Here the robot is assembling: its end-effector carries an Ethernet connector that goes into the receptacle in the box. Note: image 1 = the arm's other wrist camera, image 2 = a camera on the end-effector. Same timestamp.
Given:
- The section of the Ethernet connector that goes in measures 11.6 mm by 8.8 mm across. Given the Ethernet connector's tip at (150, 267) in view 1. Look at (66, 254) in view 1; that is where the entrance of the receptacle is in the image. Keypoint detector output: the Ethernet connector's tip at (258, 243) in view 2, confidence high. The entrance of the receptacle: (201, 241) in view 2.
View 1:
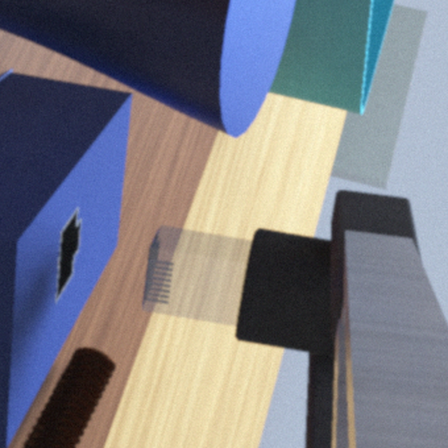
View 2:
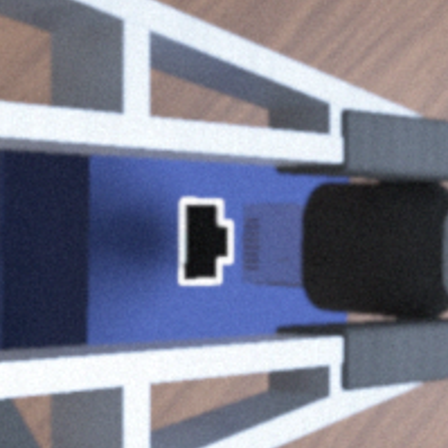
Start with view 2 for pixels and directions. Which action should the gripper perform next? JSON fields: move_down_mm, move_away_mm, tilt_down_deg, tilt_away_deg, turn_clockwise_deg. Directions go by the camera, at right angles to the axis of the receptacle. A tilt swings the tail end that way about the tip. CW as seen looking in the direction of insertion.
{"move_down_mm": 0.0, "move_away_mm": -0.1, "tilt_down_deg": 0, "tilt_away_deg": 1, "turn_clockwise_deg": 0}
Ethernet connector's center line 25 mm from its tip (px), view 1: (307, 293)
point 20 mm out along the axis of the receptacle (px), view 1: (194, 274)
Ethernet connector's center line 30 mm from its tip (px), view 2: (408, 249)
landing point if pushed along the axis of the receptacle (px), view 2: (201, 241)
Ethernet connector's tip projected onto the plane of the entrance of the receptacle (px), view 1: (67, 253)
